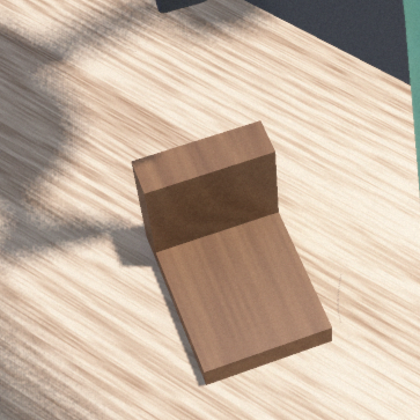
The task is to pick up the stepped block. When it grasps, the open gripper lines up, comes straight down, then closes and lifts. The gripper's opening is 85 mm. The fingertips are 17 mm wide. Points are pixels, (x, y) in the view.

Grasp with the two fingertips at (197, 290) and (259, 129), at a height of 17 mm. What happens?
It's held firmly, and lifts cleanly.
